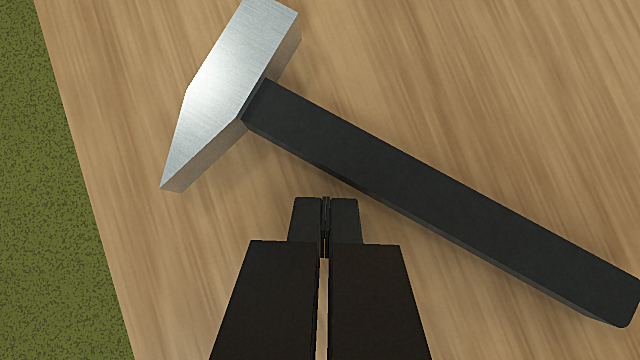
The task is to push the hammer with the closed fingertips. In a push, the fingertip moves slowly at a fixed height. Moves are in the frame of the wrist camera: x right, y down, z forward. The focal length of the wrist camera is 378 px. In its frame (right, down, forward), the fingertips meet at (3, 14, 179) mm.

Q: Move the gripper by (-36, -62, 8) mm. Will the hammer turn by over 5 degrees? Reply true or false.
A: true

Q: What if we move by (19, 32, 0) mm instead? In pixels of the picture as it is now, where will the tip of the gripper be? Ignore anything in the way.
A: (365, 277)

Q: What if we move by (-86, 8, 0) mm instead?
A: (143, 226)
